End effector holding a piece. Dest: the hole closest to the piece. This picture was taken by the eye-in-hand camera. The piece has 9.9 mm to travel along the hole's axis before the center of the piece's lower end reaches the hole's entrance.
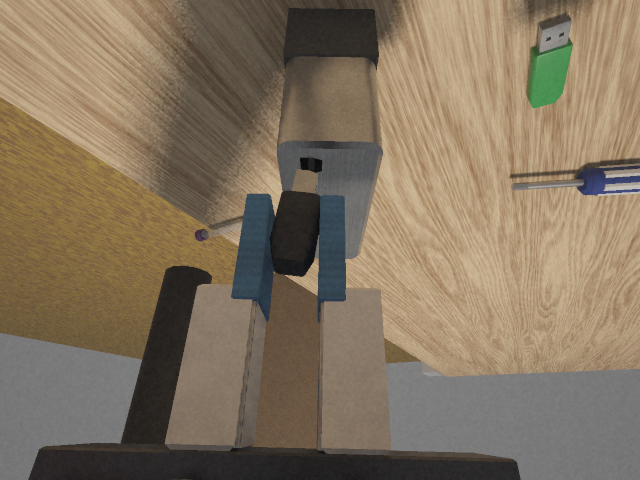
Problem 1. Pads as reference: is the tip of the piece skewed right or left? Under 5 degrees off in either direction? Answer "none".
right
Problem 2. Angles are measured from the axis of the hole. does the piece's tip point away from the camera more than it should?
yes
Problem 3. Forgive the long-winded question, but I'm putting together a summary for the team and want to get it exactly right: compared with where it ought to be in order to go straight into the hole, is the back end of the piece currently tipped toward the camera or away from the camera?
Toward
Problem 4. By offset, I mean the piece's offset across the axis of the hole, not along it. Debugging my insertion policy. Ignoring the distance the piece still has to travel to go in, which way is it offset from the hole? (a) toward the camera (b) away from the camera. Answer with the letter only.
a
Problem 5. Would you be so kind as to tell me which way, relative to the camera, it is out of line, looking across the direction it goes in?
Toward the camera
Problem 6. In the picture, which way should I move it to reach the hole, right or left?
right
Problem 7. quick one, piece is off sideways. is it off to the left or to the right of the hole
to the left
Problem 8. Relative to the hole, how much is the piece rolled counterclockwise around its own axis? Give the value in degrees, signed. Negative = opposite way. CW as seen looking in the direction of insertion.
0
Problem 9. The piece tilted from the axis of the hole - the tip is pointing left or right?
right
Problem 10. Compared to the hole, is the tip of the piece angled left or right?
Right.
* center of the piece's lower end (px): (307, 178)
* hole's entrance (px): (311, 165)
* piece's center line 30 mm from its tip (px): (292, 250)
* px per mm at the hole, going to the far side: 1.8
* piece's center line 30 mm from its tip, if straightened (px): (303, 256)
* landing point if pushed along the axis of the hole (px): (308, 156)
